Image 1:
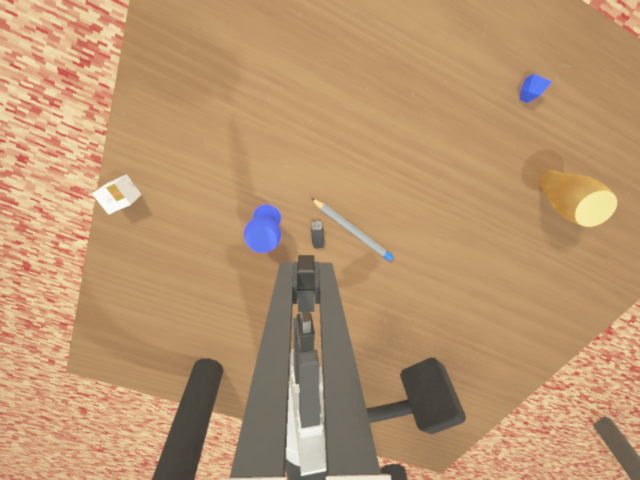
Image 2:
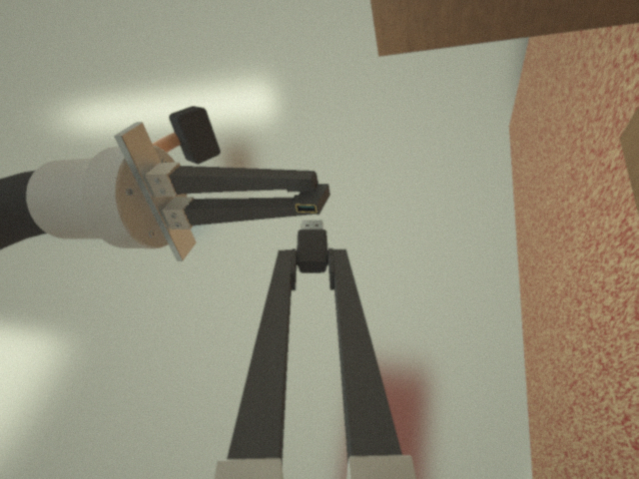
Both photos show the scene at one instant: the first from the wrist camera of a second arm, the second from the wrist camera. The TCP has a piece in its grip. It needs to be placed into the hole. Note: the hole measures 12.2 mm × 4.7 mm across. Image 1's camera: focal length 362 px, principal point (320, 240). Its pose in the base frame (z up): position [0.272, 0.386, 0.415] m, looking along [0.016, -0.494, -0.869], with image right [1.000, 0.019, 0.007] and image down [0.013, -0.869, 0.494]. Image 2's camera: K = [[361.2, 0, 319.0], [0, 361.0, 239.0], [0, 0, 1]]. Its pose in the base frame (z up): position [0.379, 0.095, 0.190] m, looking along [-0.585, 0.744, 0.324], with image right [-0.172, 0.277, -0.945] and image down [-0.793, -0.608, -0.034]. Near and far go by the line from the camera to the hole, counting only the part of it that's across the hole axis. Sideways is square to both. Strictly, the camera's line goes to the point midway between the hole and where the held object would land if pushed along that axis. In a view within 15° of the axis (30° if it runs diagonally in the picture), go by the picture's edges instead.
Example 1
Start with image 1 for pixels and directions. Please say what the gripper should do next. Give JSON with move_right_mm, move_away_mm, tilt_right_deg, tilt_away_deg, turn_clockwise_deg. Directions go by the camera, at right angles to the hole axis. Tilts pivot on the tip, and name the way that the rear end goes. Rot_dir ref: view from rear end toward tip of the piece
{"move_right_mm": 0.4, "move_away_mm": -8.6, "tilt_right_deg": 0, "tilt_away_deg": -20, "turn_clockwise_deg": -9}
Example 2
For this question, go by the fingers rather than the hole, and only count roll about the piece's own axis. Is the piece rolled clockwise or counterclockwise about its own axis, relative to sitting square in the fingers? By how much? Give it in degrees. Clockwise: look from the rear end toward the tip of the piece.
0.0 degrees
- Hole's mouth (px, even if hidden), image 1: (306, 302)
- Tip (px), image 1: (305, 312)
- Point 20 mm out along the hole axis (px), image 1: (306, 331)
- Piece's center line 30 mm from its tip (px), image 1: (305, 338)
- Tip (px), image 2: (312, 223)
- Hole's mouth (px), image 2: (306, 208)
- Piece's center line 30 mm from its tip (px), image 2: (312, 256)
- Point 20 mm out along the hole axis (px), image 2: (294, 227)
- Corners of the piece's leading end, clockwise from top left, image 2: (301, 220), (322, 219), (322, 226), (301, 226)
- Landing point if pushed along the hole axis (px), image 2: (319, 209)
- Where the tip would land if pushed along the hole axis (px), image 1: (305, 292)
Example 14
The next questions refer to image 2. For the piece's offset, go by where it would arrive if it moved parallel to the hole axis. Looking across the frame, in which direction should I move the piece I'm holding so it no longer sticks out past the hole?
To the left.
